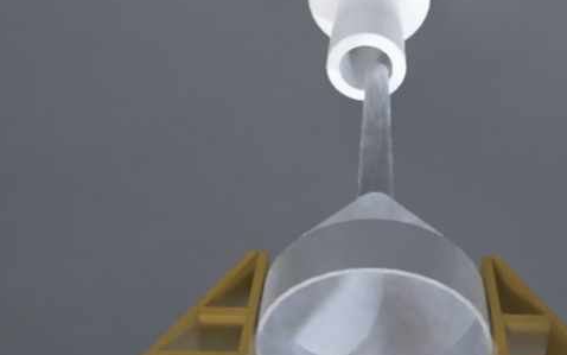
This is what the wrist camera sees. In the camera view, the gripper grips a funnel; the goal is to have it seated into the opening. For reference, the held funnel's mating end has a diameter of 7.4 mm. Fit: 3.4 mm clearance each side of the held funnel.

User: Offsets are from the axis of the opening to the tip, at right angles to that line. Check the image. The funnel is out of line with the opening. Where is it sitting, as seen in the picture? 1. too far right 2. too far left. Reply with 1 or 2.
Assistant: 1
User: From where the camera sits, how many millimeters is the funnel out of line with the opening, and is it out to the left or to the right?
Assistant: 2.9 mm, to the right
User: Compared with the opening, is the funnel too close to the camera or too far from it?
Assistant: Too far
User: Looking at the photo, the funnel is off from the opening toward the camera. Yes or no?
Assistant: No
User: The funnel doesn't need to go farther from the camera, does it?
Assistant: No, it doesn't.
